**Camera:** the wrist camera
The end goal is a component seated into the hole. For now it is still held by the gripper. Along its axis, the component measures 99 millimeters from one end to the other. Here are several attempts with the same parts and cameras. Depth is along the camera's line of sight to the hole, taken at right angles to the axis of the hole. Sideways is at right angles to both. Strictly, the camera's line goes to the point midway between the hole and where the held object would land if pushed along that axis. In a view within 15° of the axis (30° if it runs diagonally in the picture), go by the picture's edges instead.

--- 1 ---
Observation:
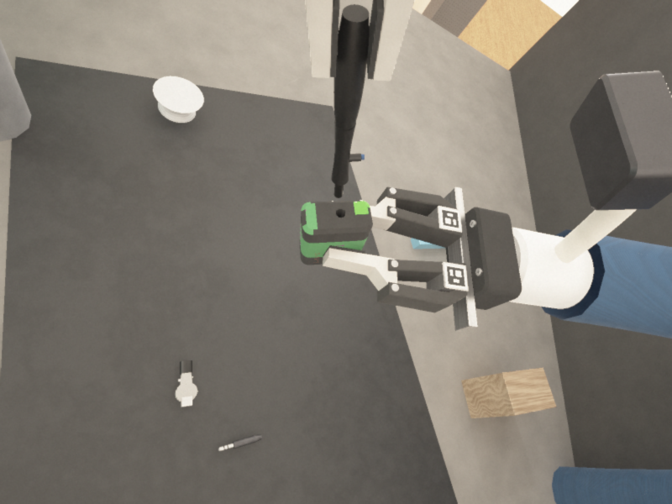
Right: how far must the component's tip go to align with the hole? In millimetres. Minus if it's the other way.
+3.7

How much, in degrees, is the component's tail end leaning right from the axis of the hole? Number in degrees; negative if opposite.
-4

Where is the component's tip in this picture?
(338, 194)

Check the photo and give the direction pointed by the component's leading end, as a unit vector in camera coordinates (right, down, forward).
[-0.05, 0.40, 0.91]

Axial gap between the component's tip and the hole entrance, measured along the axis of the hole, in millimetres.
8.6 mm

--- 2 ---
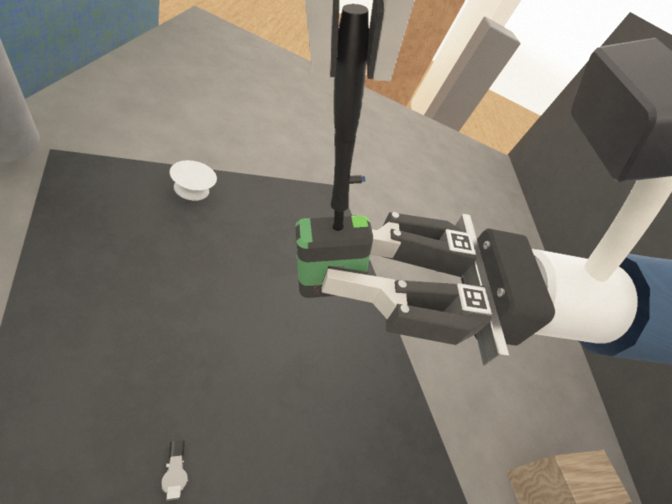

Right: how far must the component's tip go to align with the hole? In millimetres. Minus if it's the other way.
-0.1

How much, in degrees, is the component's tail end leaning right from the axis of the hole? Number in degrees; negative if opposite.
0

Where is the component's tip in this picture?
(338, 225)

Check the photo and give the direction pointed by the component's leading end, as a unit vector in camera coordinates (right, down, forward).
[-0.05, 0.61, 0.79]

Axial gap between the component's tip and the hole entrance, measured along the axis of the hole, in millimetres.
0.2 mm

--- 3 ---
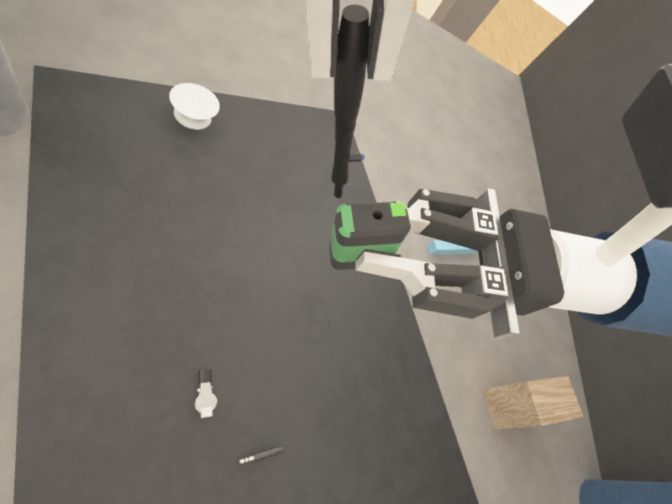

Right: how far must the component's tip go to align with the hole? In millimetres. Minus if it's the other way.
+23.4

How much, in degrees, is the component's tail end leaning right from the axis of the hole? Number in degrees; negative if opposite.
-3

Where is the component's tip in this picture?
(338, 194)

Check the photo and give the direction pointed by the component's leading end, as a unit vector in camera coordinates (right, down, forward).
[-0.05, 0.40, 0.91]

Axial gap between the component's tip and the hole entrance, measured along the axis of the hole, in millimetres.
0.3 mm

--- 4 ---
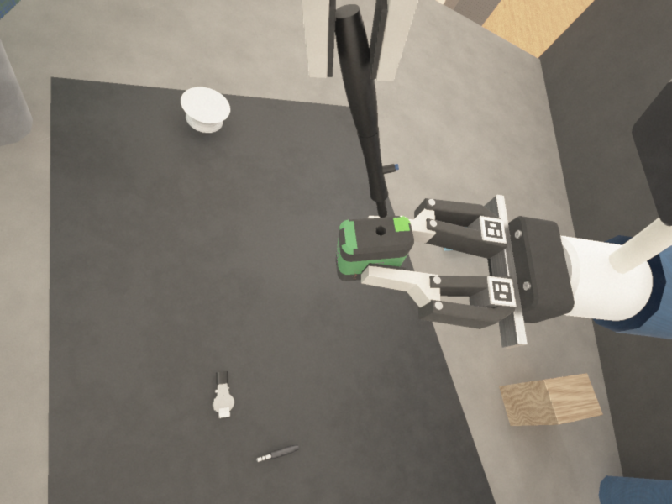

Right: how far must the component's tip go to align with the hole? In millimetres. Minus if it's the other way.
+1.8

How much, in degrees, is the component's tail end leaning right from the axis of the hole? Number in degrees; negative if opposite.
-18

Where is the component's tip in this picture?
(382, 214)

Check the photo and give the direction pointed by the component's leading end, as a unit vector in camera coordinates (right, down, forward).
[0.21, 0.54, 0.82]

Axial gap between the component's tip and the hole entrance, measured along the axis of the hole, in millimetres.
8.6 mm

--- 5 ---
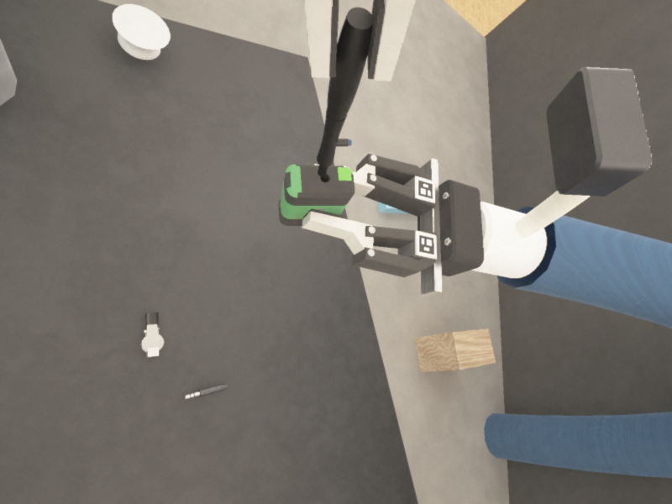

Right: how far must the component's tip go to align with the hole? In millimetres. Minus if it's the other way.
+2.8

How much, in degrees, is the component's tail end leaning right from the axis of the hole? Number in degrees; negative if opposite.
-4

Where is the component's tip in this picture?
(321, 172)

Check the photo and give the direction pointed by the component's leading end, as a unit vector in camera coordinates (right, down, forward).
[-0.15, 0.26, 0.95]

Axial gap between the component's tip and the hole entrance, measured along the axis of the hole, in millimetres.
5.9 mm

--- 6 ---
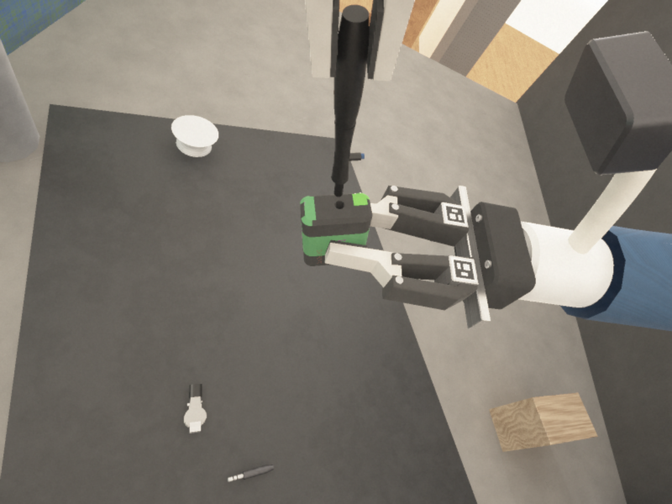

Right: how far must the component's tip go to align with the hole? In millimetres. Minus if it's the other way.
+1.2

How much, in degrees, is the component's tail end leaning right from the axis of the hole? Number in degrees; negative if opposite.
0

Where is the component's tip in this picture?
(338, 193)

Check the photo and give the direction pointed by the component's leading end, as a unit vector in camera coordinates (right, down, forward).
[-0.05, 0.40, 0.92]

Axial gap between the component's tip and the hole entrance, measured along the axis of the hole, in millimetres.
6.6 mm

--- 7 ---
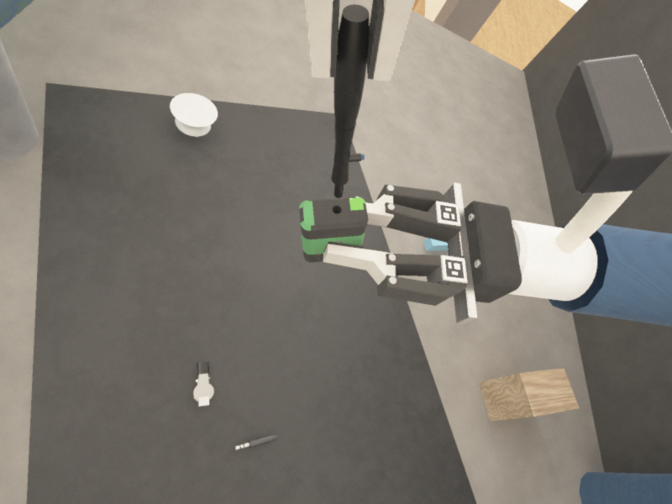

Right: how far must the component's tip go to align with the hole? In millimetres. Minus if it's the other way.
0.0

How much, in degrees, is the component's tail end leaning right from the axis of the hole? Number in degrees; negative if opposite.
0

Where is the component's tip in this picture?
(338, 194)

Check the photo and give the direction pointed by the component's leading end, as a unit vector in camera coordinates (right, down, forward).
[-0.05, 0.40, 0.91]

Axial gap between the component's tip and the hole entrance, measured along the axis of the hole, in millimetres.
15.9 mm

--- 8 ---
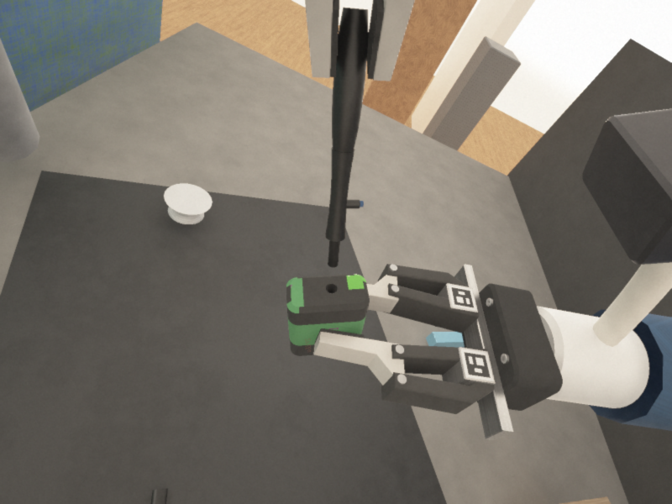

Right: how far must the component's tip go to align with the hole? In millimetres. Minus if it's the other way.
+0.5

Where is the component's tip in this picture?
(332, 264)

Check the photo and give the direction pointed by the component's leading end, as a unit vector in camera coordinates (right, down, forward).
[-0.08, 0.83, 0.55]

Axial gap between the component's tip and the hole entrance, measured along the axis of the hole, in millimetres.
13.1 mm
